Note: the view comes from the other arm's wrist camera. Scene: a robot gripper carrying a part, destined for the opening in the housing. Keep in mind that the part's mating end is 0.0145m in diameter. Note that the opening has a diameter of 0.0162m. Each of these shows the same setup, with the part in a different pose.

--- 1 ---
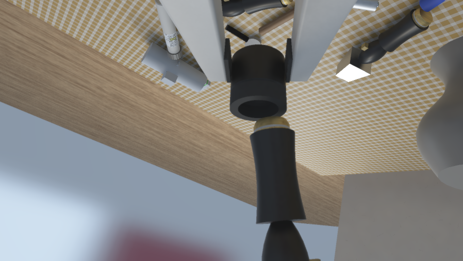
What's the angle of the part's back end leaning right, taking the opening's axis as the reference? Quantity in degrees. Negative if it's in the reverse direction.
+4.6
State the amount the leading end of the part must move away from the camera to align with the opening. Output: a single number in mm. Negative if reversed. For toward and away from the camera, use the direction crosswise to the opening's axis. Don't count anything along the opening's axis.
-4.3
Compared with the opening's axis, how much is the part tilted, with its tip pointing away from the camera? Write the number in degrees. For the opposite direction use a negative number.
-3.9
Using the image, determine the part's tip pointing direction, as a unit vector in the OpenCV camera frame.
[-0.08, -0.92, 0.37]

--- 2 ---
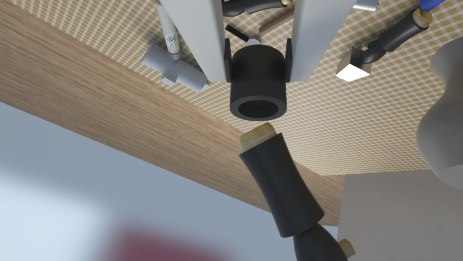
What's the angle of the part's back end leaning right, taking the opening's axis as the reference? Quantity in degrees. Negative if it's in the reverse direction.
+28.2
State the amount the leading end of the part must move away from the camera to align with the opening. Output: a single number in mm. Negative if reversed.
+3.5
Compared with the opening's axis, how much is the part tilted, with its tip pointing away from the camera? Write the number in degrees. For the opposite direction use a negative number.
-19.7
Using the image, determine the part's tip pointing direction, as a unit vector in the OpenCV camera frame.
[-0.47, -0.88, 0.09]

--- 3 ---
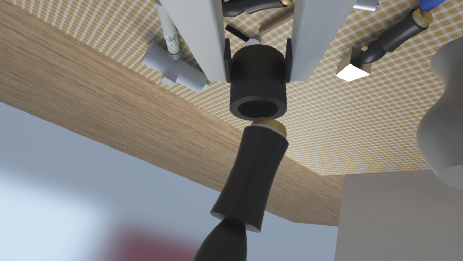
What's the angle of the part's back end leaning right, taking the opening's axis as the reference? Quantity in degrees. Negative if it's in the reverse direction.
-19.1
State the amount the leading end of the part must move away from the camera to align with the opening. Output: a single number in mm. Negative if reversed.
-0.9
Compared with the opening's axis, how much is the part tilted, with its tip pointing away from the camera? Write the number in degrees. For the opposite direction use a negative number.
+3.1
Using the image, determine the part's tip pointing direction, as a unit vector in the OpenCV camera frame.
[0.33, -0.83, 0.45]

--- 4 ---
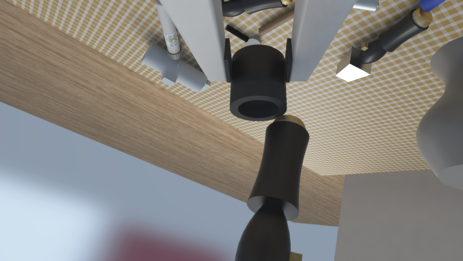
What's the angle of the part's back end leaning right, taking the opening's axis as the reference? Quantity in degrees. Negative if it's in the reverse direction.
-11.7
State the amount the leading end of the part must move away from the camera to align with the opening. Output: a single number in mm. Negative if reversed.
-10.5
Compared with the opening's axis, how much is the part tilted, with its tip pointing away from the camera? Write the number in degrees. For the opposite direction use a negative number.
+16.1
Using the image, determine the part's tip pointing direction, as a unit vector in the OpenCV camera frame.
[0.22, -0.73, 0.64]

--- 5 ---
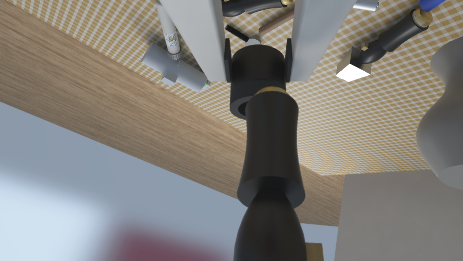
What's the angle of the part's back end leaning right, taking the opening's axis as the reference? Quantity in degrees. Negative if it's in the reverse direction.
-1.8
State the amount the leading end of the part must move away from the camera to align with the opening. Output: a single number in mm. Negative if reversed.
+13.4
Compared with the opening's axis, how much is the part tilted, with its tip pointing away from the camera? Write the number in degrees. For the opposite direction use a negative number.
+20.4
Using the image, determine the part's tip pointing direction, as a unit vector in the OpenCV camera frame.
[0.04, -0.69, 0.72]

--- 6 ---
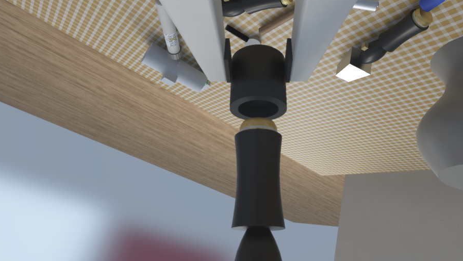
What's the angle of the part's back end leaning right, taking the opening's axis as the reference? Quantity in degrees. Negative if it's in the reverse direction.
0.0
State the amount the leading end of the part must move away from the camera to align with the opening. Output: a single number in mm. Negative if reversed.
0.0
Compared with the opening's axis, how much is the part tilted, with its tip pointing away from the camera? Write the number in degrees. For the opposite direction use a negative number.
0.0
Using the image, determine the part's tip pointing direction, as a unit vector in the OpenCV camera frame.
[0.00, -0.90, 0.44]
